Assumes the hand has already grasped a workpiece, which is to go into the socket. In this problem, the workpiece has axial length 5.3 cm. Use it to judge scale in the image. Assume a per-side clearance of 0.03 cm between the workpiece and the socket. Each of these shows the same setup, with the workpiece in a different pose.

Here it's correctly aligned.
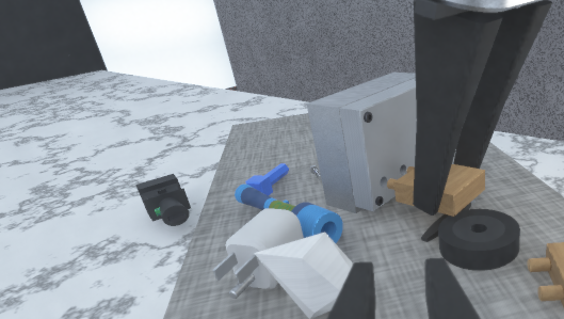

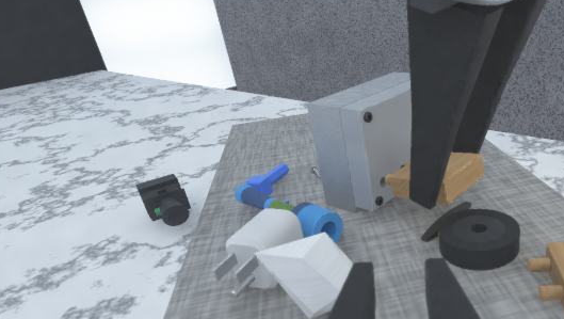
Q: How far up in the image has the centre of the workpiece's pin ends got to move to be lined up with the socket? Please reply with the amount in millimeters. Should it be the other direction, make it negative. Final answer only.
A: -3.2
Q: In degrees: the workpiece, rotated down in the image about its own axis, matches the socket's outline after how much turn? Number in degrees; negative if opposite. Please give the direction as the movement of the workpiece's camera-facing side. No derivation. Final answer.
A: -4.7
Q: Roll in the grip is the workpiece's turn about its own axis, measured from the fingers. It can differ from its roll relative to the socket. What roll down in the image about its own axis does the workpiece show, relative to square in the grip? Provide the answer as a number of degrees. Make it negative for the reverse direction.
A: -0.5
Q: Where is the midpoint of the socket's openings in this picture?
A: (393, 175)

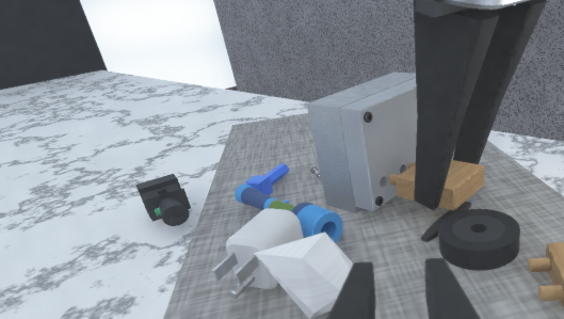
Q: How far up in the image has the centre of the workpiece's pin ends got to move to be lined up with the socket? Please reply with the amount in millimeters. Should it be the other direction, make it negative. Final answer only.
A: -2.9
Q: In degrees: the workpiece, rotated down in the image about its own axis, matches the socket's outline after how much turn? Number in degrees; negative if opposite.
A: 0.0
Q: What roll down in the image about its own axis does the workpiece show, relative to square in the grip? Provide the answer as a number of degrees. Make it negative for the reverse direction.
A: 0.0
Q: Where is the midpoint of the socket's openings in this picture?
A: (393, 175)

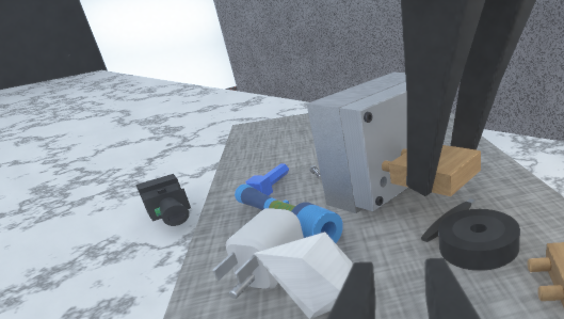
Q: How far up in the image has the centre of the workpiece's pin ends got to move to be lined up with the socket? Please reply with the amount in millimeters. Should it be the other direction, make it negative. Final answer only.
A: -10.6
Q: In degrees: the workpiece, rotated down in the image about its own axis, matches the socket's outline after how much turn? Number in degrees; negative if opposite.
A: -0.4
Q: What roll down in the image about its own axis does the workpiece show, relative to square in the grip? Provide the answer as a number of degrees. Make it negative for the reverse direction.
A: 0.0
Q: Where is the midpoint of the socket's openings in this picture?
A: (393, 175)

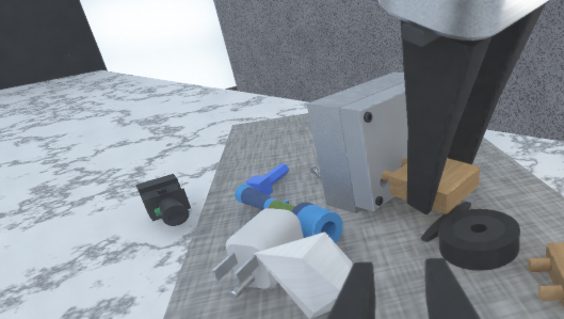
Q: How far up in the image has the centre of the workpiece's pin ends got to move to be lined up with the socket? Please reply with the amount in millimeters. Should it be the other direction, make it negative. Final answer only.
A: -4.9
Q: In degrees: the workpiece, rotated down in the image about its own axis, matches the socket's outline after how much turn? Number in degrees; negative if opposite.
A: -2.8
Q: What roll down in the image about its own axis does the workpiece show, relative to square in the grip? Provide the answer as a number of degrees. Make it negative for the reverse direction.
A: -4.2
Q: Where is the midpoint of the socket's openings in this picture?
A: (393, 175)

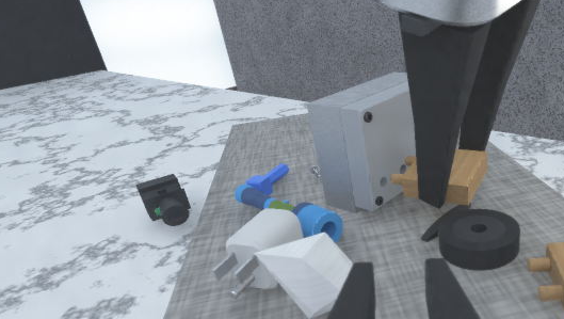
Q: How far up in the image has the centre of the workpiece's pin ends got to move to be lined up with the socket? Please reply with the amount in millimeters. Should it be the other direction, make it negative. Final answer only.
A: -5.0
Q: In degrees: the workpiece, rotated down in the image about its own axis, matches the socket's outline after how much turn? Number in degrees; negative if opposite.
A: -9.5
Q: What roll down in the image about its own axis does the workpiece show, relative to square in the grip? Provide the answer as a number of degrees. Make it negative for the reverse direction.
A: -0.1
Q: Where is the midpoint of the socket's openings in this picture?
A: (393, 175)

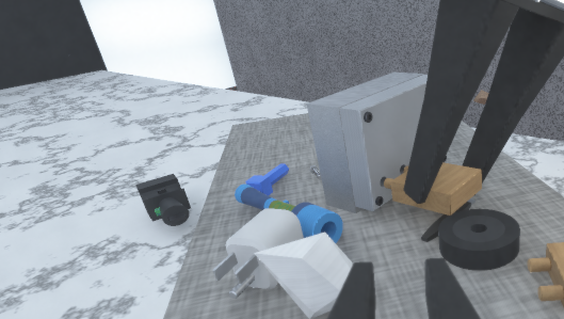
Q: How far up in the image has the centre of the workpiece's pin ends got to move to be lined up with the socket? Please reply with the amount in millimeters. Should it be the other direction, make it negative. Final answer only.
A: 0.1
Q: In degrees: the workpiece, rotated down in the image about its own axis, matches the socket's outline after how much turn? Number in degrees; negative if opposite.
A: 0.0
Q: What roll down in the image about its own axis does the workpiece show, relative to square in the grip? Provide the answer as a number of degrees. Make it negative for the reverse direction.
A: 17.5
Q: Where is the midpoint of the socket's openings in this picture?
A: (393, 175)

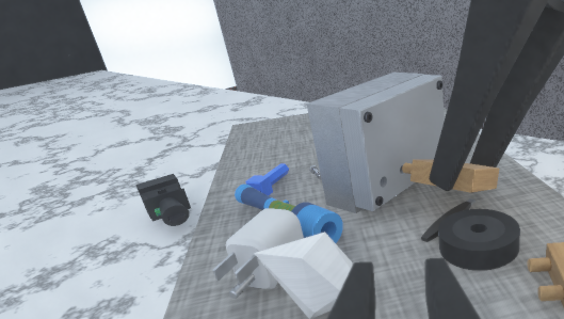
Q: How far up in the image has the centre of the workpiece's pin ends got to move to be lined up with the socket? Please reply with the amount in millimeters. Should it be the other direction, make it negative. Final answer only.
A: -8.0
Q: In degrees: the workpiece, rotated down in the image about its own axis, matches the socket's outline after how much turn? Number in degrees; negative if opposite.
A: 20.9
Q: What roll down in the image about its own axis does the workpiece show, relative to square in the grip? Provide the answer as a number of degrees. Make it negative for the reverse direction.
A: -1.2
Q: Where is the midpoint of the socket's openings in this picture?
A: (393, 175)
